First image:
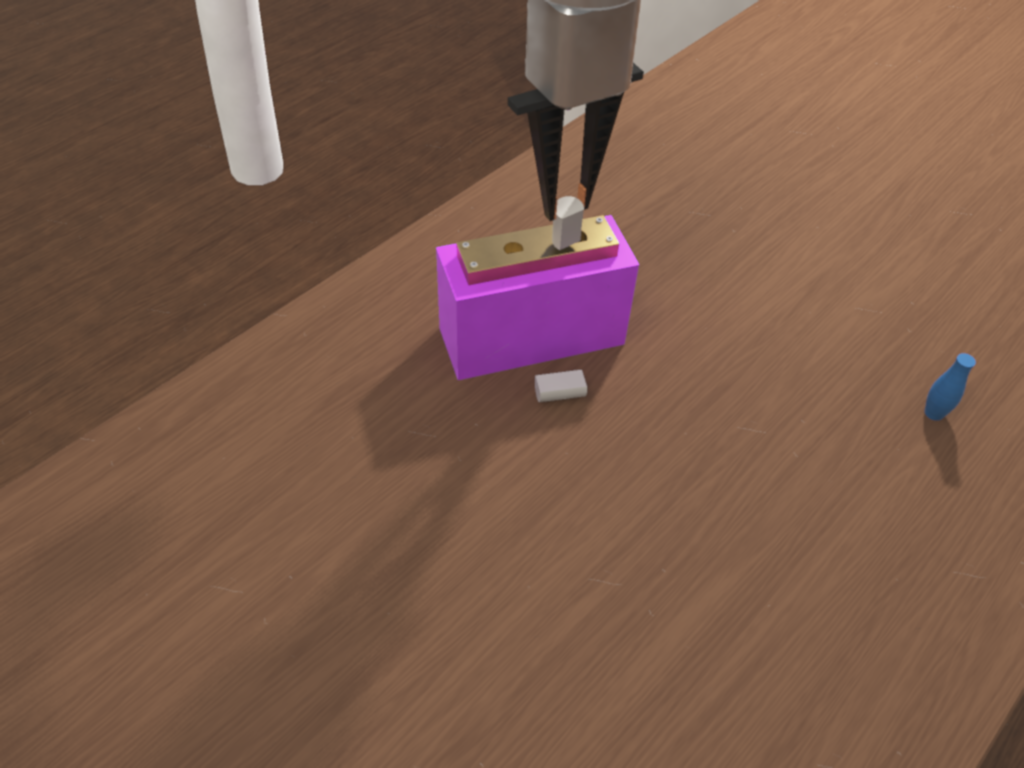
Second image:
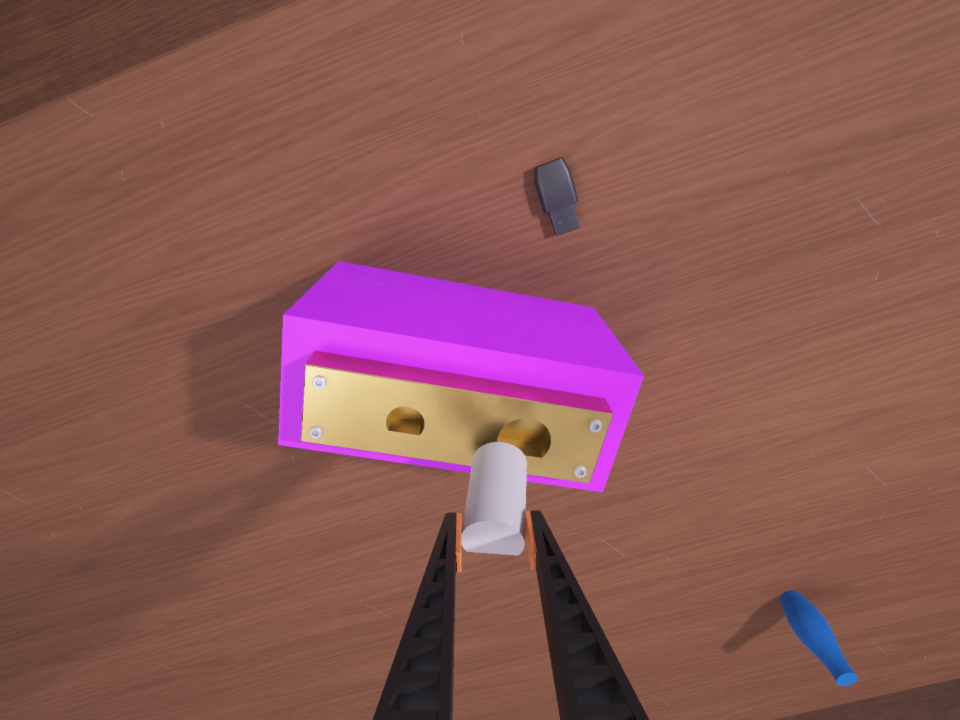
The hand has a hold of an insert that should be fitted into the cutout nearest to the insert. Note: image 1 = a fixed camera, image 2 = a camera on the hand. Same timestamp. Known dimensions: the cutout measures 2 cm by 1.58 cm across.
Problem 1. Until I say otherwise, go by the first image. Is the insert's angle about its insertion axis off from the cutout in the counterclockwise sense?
Yes.
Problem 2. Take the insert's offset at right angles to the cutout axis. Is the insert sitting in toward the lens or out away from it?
in
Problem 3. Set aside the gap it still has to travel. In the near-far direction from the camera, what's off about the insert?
It's too near the camera.
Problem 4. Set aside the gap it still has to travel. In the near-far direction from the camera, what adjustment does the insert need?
Move it farther from the camera.
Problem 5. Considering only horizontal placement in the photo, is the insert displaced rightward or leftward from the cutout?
It's displaced leftward.
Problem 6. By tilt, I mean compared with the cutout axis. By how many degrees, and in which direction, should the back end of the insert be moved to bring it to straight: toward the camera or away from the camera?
12°, away from the camera
